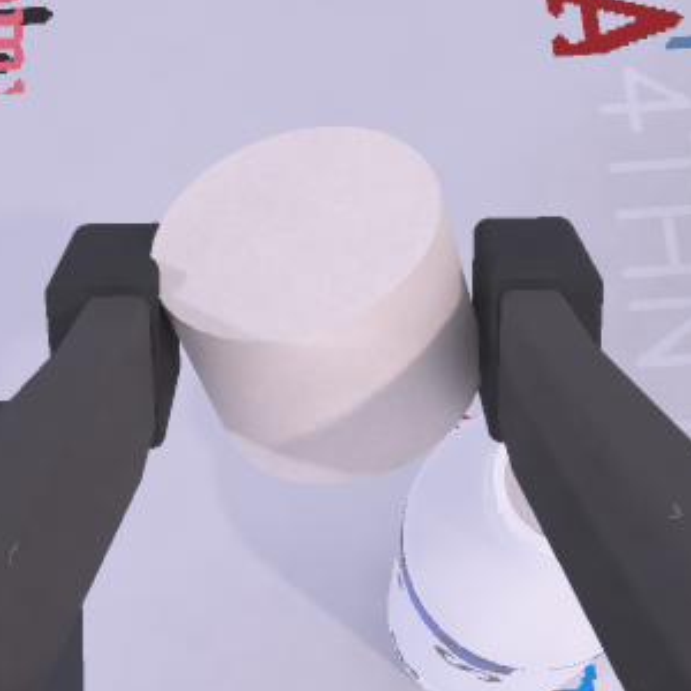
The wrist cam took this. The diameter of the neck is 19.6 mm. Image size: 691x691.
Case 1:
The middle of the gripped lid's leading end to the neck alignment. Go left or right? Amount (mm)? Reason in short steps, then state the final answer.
Bottom at x=350, y=375, neck at x=569, y=478
Gap along the axis ≈ 46.5 mm
Pushed straight on, it lands at x=347, y=485
Its miss has a component of 221.5 px left
Scale that way ≈ 8.11 px/mm
Offset = 221.5 / 8.11 = 27.3 mm
Answer: right, 27.3 mm
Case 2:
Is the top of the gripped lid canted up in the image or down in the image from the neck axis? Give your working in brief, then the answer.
Bottom at x=350, y=375
10 mm back along its center line: x=323, y=304
If it were straight, that would be at x=351, y=342
The difference has a component of 42.4 px up in the image
At about 10.61 px/mm, that's 42.4 / 10.61 = 4.0 mm
Its top leans asin(4.0 / 10) = 24° that way, so its bottom points down in the image
Answer: up
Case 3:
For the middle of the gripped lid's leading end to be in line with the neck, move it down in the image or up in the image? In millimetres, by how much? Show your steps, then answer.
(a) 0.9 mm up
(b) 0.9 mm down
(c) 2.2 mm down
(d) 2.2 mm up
Bottom at x=350, y=375, neck at x=569, y=478
Gap along the axis ≈ 46.5 mm
Pushed straight on, it lands at x=347, y=485
Its miss has a component of 7.1 px down in the image
Scale that way ≈ 7.95 px/mm
Offset = 7.1 / 7.95 = 0.9 mm
Answer: a
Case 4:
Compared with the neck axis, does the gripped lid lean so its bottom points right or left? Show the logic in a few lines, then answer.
Bottom at x=350, y=375
10 mm back along its center line: x=323, y=304
If it were straight, that would be at x=351, y=342
The difference has a component of 28.3 px left
At about 11.21 px/mm, that's 28.3 / 11.21 = 2.5 mm
Its top leans asin(2.5 / 10) = 14° that way, so its bottom points right
Answer: right
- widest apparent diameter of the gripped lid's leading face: 272 px
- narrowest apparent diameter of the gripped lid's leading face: 198 px
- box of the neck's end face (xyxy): [490, 403, 648, 556]
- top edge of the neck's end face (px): x=565, y=402
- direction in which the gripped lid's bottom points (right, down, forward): [0.25, 0.66, 0.70]
